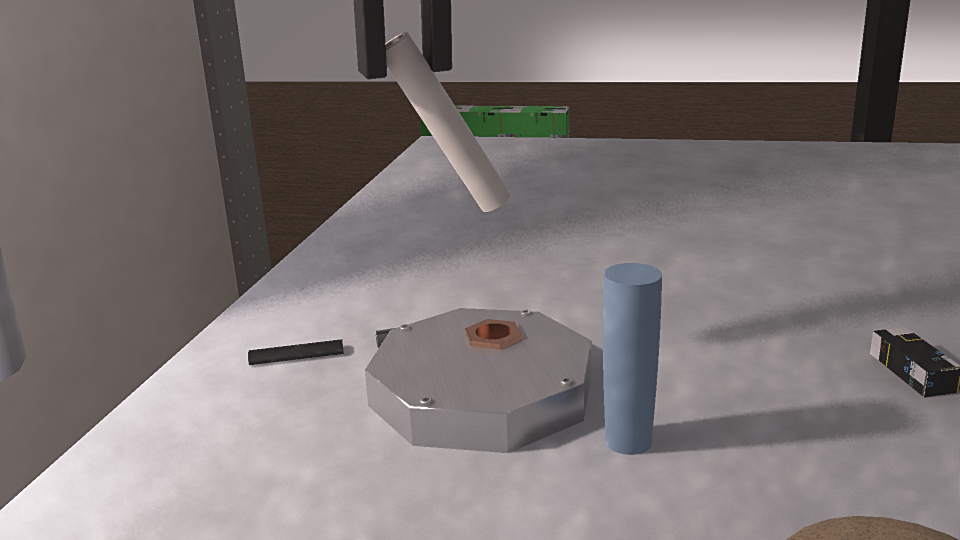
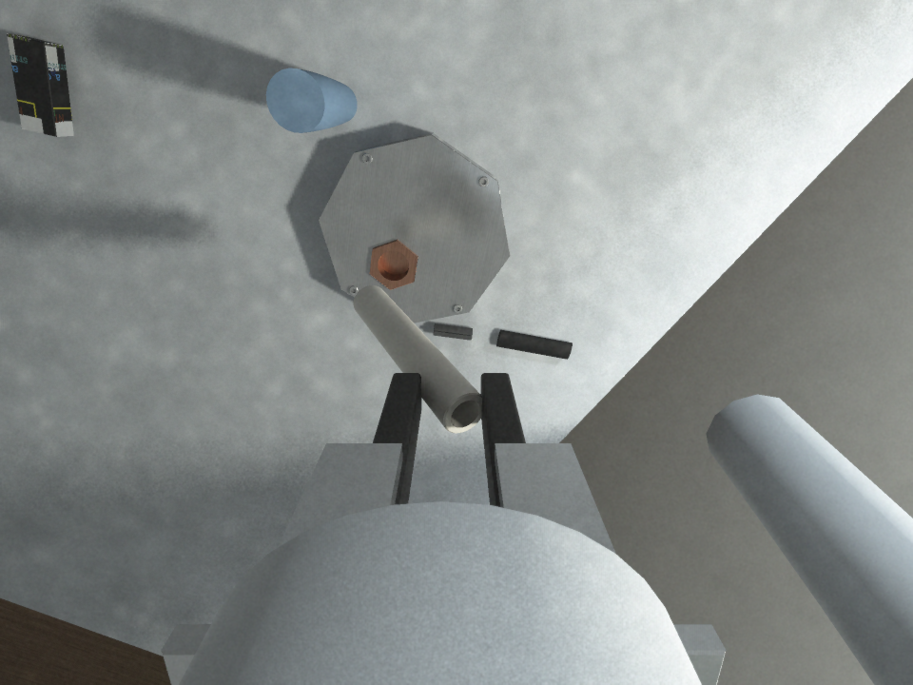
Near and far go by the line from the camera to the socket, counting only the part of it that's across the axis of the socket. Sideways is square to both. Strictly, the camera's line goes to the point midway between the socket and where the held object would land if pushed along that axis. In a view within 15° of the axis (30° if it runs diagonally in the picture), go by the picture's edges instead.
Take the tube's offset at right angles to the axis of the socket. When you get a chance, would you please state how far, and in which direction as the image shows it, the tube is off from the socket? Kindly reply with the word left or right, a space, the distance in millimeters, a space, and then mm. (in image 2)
left 4.7 mm
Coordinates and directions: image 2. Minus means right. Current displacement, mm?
4.7 mm
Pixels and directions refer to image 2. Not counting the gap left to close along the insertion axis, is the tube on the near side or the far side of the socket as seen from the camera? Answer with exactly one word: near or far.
near
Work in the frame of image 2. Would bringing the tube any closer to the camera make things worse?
Yes
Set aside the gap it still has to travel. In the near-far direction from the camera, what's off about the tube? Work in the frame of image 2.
It's too near the camera.
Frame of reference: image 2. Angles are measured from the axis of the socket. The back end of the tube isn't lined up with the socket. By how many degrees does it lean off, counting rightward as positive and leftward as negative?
+29°
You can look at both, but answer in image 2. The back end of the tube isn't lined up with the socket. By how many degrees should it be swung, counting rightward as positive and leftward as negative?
-29°
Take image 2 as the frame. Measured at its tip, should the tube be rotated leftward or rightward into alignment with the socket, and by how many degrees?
Rightward, 29°
